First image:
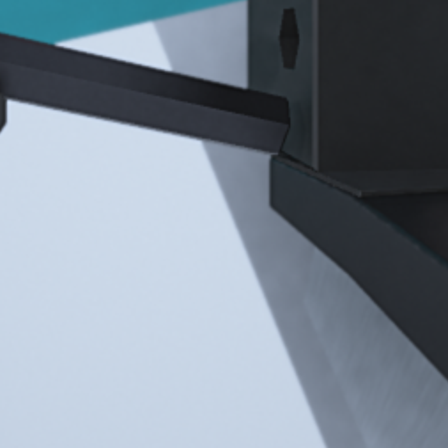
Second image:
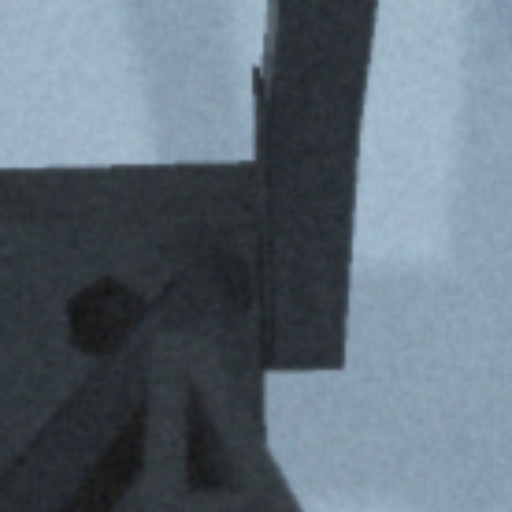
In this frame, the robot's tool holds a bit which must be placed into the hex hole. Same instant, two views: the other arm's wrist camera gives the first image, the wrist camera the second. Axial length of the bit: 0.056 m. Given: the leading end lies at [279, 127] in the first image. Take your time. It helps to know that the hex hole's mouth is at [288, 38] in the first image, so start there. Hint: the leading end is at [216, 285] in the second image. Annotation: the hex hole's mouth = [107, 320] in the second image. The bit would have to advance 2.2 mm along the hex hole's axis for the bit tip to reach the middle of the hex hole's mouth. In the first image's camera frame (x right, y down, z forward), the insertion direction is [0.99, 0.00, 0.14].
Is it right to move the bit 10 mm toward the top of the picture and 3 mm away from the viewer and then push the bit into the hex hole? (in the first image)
Not yet. Tilt the bit's rear end 13° toward the bottom of the picture and 6° away from the viewer, pivoting on its leading end. Turn it 10° clockwise, as seen from its rear end. Then make that move, and guide it straight in.
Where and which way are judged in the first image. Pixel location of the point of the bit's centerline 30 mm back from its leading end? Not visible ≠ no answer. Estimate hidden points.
[9, 67]
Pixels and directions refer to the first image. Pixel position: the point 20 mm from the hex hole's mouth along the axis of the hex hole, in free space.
[115, 39]
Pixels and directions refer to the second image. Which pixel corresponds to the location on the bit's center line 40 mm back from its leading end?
[78, 466]
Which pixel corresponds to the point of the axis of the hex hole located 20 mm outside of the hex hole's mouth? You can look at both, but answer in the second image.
[93, 421]
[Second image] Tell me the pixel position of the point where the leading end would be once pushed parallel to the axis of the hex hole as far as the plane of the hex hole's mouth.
[216, 276]
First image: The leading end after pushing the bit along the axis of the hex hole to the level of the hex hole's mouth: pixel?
[298, 126]
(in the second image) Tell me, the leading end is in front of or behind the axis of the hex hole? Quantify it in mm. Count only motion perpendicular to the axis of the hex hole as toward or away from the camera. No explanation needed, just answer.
In front, 4 mm
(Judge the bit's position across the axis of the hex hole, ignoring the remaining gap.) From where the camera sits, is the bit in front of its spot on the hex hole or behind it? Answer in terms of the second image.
in front
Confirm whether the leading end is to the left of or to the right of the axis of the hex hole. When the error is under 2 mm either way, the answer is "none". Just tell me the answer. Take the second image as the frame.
Right
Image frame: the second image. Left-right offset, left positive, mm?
-9 mm
